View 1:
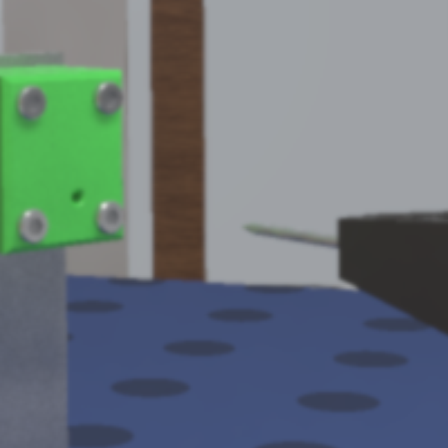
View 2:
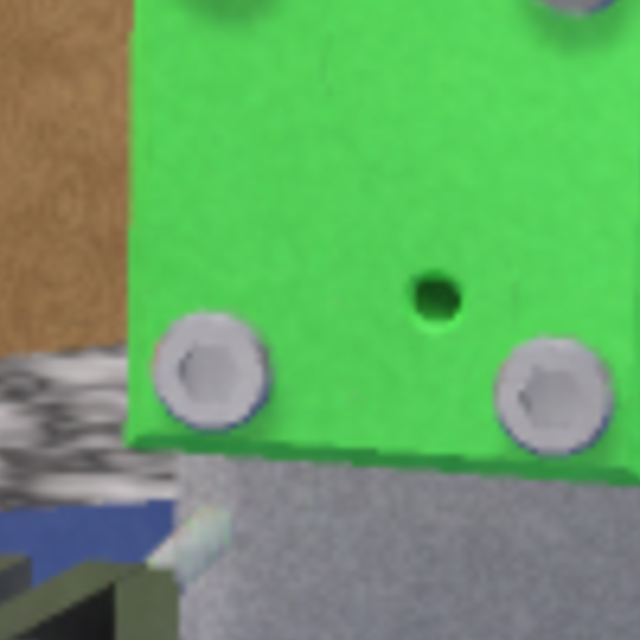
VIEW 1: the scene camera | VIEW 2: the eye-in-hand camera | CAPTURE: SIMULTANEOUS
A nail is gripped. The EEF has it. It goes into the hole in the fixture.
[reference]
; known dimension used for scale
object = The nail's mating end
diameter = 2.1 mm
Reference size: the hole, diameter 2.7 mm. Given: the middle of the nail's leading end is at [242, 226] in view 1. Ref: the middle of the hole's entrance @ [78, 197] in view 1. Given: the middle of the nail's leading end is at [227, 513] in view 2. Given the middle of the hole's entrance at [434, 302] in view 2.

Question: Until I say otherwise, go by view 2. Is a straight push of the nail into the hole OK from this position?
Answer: Yes. It's lined up and straight, so push it straight in.
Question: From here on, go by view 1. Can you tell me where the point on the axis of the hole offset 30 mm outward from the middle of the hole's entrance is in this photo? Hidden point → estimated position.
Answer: [170, 213]
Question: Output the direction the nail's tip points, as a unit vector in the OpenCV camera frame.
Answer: [-0.58, -0.01, 0.81]
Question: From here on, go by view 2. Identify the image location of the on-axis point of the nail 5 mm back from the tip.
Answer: [201, 540]
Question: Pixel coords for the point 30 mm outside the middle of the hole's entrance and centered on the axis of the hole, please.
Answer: [325, 414]
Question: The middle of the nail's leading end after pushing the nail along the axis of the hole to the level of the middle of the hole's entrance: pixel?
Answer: [431, 304]
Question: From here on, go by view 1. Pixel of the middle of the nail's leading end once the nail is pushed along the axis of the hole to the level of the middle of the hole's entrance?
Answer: [77, 198]
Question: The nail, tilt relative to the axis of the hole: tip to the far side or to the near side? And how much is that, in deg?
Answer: 0°
